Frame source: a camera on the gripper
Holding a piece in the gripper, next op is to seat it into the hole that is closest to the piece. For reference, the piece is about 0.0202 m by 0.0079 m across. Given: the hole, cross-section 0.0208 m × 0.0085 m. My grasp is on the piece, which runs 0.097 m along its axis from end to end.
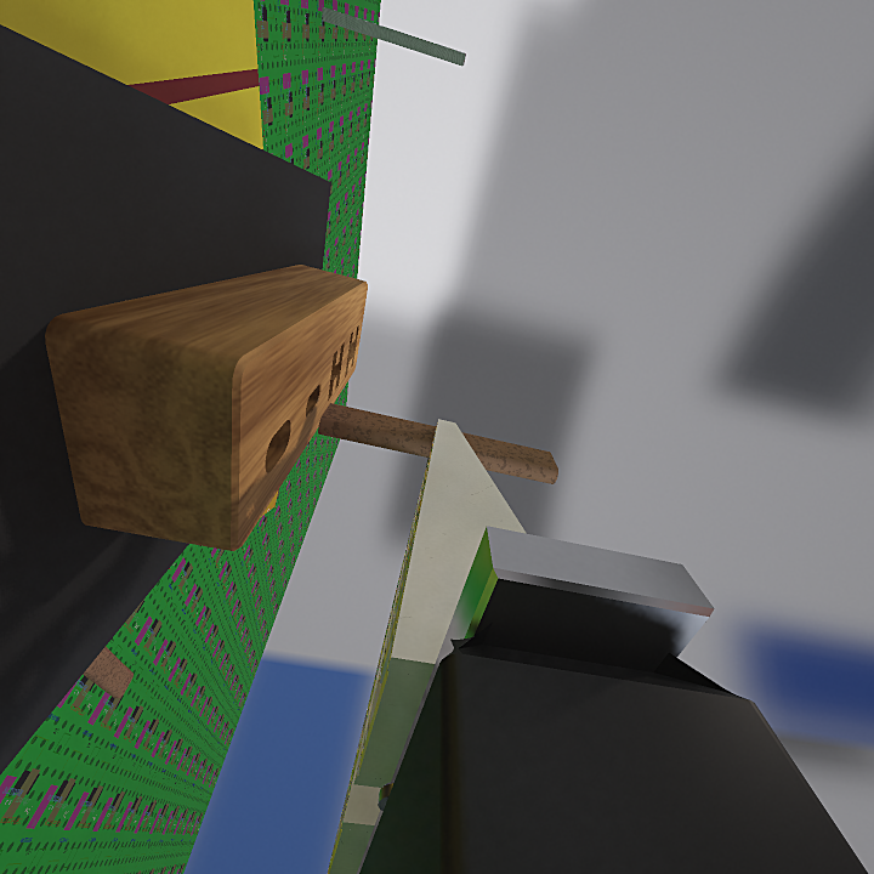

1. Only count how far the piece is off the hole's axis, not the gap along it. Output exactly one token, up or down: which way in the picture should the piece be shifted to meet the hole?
up
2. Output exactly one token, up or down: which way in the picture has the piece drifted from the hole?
down
